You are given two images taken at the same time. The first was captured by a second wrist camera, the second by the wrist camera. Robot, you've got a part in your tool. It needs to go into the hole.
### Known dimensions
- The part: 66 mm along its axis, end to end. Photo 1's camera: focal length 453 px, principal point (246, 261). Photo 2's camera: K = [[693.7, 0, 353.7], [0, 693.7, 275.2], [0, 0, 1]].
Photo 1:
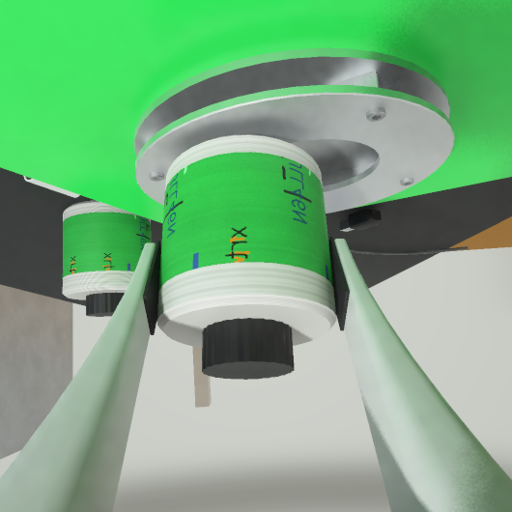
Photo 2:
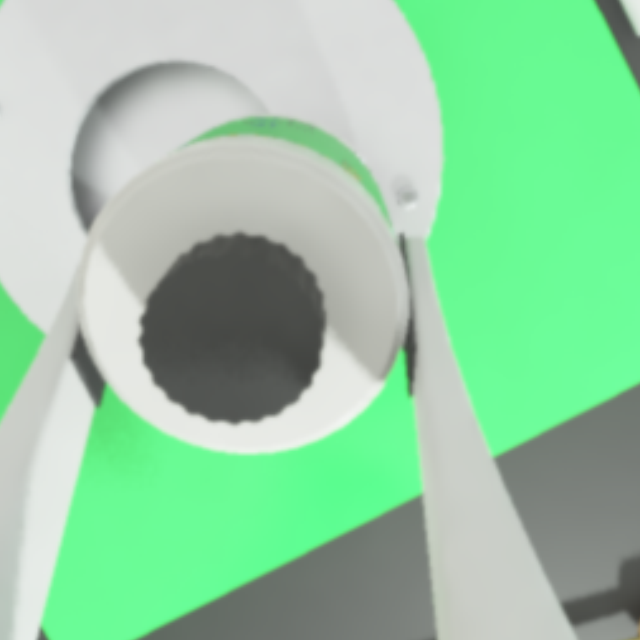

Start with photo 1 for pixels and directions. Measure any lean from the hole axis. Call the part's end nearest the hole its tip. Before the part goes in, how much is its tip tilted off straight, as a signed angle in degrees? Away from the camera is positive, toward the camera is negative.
+14°
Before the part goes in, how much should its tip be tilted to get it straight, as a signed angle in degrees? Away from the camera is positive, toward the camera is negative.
-14°
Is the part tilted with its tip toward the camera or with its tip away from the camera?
It's tilted 14° with its tip away from the camera.
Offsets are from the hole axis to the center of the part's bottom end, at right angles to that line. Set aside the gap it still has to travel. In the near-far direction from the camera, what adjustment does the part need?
Move it farther from the camera.
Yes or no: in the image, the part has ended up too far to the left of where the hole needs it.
Yes
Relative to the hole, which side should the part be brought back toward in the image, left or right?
Right
